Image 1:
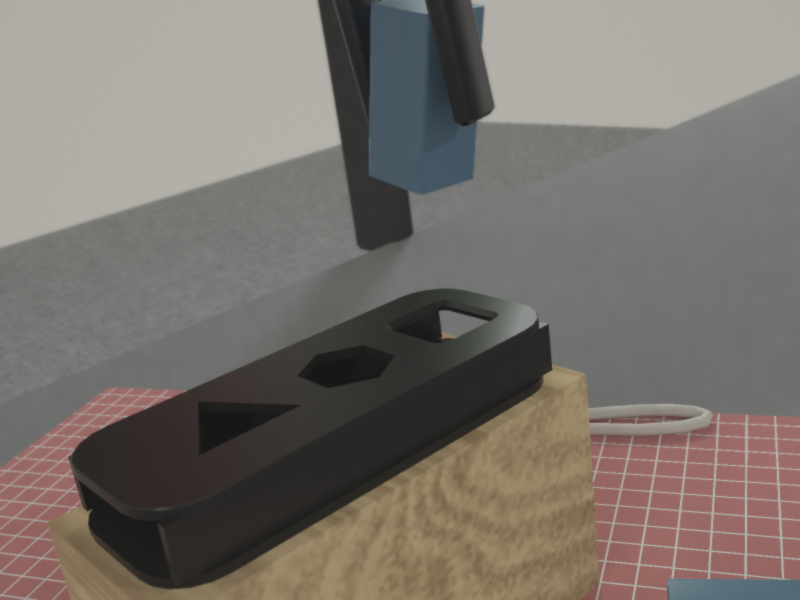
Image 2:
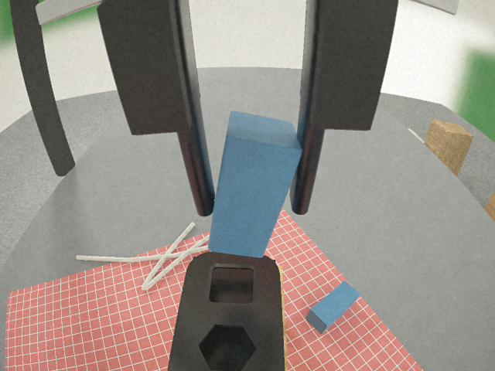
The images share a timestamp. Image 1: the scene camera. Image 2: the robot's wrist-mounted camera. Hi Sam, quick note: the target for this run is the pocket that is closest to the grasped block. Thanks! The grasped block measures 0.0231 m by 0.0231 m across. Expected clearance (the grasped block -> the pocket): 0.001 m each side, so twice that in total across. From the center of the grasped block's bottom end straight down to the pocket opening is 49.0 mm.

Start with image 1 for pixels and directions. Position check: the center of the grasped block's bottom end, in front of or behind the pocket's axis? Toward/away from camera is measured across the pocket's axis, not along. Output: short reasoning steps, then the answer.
Image 1: lower end at [421, 176], pocket at [441, 320]
Image 2: lower end at [236, 234], pocket at [231, 283]
Let g be the gap along the axis, d the offset away from image 1's camera, and s the offset to the right in image 1
s ≈ -0.8 mm
In image 1 it looks 43.2 mm out along the axis: 0.93 g + 0.37 d = 43.2
In image 2 it looks 3.4 mm across the axis (right is positive): -0.66 d + 0.75 s = 3.4
Solving: g = 48.9 mm, d = -6.1 mm
Answer: in front

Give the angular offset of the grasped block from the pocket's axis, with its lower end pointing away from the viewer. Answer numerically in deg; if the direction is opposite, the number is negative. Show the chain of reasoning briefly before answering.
If it were straight, the grasped block would be seen about 77° from end-on
It's seen about 71° from end-on
Its top leans 77 - 71 = 6° toward the viewer, so its lower end points away from the viewer
Answer: 6

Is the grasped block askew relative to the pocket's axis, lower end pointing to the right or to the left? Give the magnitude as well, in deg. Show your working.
Lower end at [421, 176]
30 mm back along its center line: [424, 75]
If it were straight, that would be at [408, 73]
The difference has a component of 16.2 px to the right
At about 3.53 px/mm, that's 16.2 / 3.53 = 4.6 mm
Its top leans asin(4.6 / 30) = 9° that way, so its lower end points to the left
Answer: 9° left
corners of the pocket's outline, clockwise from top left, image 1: [386, 325], [441, 300], [496, 314], [441, 342]
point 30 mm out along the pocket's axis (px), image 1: [430, 231]
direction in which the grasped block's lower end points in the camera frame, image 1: [-0.02, 0.89, 0.45]
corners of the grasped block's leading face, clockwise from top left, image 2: [212, 212], [261, 220], [263, 258], [207, 250]
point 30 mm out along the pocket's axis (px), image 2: [229, 252]
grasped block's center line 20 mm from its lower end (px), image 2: [245, 198]
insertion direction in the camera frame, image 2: [-0.01, 0.78, 0.62]
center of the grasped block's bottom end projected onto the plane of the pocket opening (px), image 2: [238, 290]
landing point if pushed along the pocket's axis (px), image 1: [439, 327]
